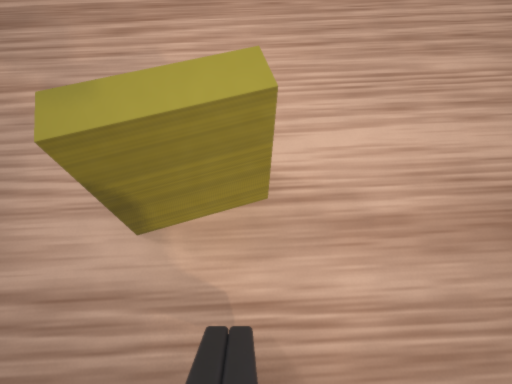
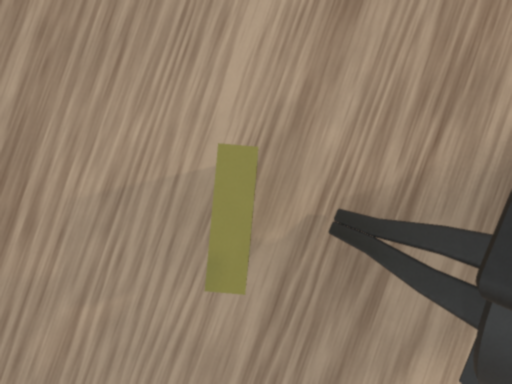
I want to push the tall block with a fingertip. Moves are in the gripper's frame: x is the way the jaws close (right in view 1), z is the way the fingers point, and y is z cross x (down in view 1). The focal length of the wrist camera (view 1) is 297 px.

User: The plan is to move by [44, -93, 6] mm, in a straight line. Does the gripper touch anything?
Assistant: No

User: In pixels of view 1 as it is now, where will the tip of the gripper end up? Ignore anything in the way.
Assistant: [350, 93]

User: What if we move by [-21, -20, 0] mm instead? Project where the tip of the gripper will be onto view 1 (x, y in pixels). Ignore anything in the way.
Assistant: [172, 289]

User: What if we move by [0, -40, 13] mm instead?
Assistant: [230, 228]

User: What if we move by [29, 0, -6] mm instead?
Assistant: [304, 347]

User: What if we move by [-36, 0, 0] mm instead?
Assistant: [136, 337]

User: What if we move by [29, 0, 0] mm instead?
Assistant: [303, 337]

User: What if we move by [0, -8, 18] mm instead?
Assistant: [232, 296]
